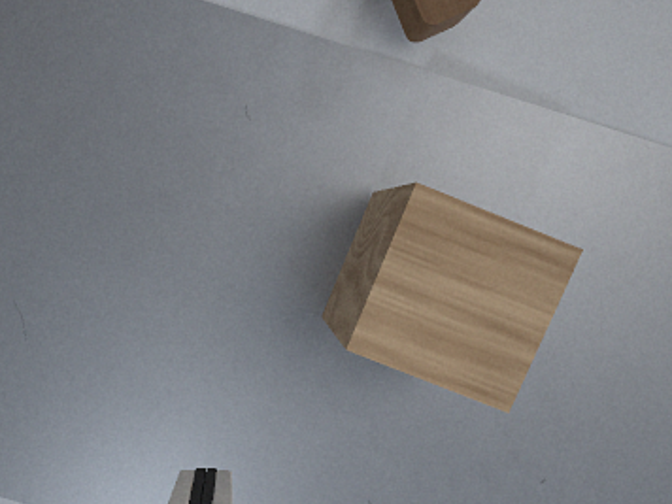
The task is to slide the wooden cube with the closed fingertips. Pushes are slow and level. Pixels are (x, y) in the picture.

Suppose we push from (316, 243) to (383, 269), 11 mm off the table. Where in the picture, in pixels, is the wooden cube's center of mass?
(432, 288)

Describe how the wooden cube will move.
It slides along with almost no turn.
